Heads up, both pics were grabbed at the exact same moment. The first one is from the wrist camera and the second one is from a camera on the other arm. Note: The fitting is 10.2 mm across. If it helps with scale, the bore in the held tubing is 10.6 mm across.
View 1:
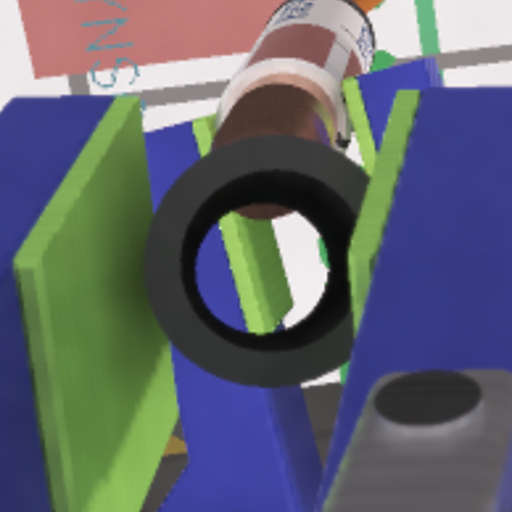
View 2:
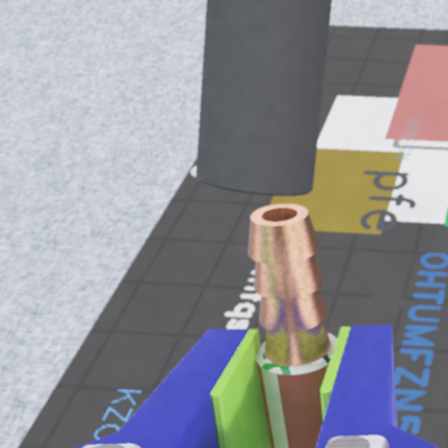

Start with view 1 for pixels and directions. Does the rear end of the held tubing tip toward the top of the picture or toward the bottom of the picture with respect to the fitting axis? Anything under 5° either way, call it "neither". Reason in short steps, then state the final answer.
Leading end at [262, 268]
50 mm back along its center line: [274, 260]
If it were straight, that would be at [182, 489]
The difference has a component of 214.2 px toward the top of the picture
At about 16.54 px/mm, that's 214.2 / 16.54 = 13.0 mm
Its rear end leans asin(13.0 / 50) = 15° that way, so its leading end points toward the bottom of the picture
Final answer: up
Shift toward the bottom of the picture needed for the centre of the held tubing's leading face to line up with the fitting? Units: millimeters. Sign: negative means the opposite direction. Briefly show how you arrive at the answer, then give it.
Leading end at [262, 268], fitting at [261, 174]
Gap along the axis ≈ 7.0 mm
Pushed straight on, it lands at [270, 247]
Its miss has a component of 72.7 px toward the bottom of the picture
Scale that way ≈ 11.42 px/mm
Offset = 72.7 / 11.42 = 6.4 mm
Final answer: -6.4
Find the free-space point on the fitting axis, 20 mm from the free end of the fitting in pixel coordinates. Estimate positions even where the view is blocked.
[237, 230]
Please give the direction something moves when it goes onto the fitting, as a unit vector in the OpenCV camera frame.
[-0.14, -0.14, 0.98]
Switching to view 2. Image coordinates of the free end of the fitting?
[279, 214]
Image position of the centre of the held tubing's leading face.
[255, 184]
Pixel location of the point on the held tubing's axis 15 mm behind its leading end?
[265, 67]
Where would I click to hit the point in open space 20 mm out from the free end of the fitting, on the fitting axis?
[259, 73]
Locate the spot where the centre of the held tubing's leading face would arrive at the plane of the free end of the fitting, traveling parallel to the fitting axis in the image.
[262, 233]
